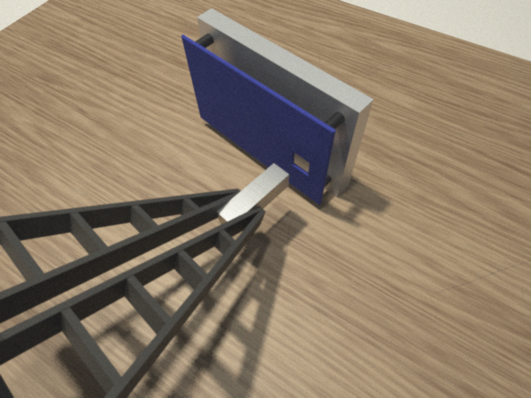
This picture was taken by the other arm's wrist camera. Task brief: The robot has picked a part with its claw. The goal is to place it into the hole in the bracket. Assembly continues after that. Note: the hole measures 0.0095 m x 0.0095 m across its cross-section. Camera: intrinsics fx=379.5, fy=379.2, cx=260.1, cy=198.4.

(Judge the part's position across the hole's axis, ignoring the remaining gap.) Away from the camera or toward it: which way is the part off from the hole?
toward
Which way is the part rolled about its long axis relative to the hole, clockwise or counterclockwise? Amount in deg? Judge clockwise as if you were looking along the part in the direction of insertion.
0 degrees
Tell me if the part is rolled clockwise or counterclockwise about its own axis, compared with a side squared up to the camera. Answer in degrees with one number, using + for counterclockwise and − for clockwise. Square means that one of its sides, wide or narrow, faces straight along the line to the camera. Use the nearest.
26
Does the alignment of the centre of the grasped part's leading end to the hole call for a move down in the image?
Yes
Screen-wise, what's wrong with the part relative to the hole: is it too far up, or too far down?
It's too far up on the screen.
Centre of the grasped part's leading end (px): (281, 174)
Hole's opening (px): (300, 163)
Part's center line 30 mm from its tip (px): (232, 217)
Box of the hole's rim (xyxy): [292, 151, 309, 175]
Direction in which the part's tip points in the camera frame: [0.70, -0.62, 0.36]
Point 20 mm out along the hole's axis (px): (270, 191)
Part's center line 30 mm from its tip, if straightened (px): (232, 218)
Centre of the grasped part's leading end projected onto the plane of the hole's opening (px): (298, 159)
